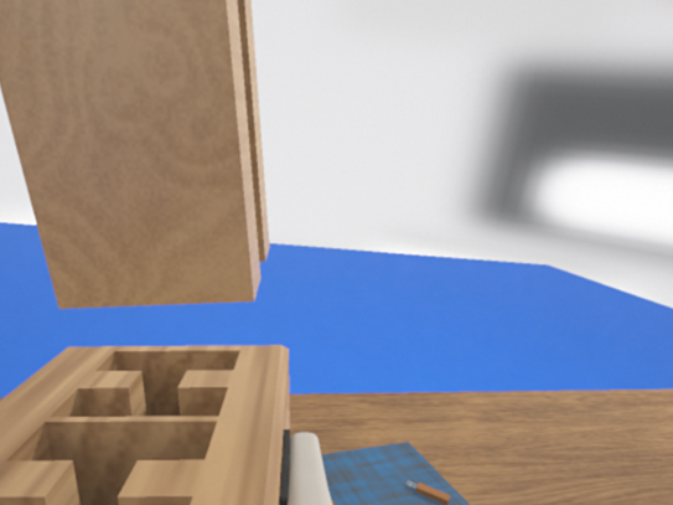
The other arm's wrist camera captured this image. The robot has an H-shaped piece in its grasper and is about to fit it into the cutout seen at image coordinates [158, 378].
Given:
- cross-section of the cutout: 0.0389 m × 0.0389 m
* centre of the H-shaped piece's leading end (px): (180, 272)
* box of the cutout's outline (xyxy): [58, 350, 238, 416]
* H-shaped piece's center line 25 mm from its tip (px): (163, 158)
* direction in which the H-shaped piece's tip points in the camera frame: [0.05, 0.92, 0.38]
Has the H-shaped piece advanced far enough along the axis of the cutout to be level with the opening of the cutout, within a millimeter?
no
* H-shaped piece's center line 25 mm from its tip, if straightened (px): (171, 158)
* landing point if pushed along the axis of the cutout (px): (191, 397)
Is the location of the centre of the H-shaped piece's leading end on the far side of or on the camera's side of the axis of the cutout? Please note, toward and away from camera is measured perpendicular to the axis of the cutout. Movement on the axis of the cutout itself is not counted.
camera's side
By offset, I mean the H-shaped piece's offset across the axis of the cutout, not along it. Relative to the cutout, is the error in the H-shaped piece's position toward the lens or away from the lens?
Toward the lens
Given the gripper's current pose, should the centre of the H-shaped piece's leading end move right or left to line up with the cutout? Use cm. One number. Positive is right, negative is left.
-0.75
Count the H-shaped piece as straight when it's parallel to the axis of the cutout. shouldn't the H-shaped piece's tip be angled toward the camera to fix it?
yes
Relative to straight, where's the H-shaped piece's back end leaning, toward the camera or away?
It's leaning toward the camera.
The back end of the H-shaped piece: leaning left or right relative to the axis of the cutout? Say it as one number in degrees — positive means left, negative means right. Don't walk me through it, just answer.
4
